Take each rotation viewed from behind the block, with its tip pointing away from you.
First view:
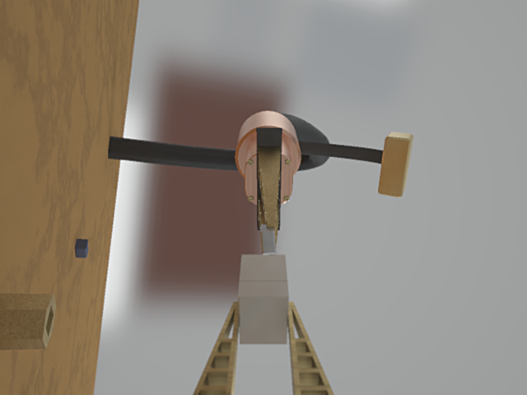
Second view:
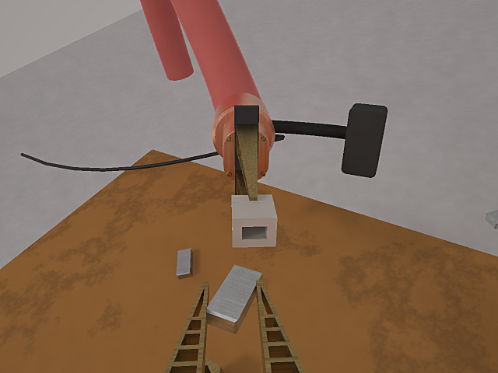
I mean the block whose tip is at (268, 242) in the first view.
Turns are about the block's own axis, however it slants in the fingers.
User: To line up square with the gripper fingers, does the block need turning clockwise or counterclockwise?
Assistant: Counterclockwise
